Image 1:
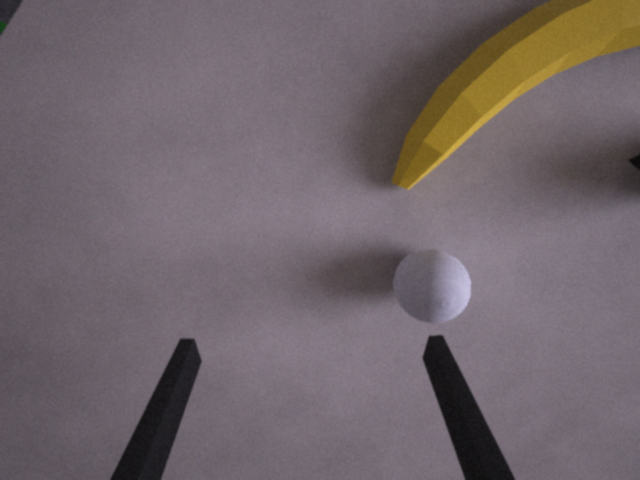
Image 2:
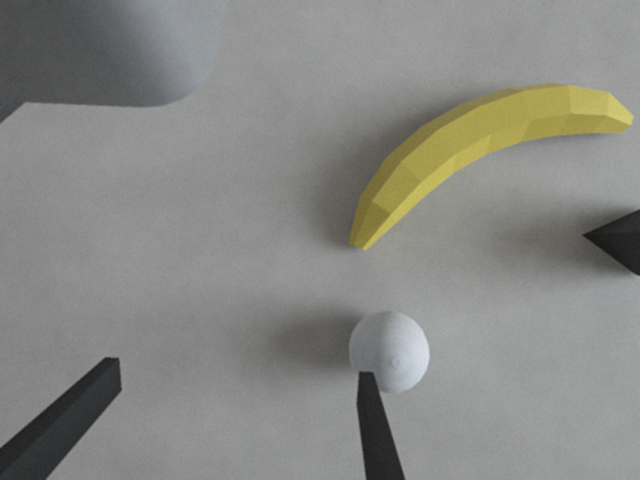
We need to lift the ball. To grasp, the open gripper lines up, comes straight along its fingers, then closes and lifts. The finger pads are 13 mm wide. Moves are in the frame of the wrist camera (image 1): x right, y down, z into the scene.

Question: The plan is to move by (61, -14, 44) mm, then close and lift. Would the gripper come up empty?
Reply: No

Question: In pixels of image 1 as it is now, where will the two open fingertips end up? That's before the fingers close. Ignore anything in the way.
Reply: (352, 291) and (514, 290)

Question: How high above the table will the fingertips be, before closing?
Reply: 22 mm

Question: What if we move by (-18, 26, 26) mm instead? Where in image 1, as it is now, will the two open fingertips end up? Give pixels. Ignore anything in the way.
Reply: (181, 386) and (366, 383)

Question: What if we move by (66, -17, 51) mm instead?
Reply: (360, 283) and (515, 282)

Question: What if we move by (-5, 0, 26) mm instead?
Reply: (210, 329) and (395, 327)

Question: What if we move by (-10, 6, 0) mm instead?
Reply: (172, 365) and (399, 362)

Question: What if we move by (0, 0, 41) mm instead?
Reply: (230, 320) and (397, 318)

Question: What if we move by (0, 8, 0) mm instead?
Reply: (198, 372) and (425, 369)

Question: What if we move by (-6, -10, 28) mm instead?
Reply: (210, 306) and (392, 304)

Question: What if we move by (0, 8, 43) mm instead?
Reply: (231, 335) and (396, 332)
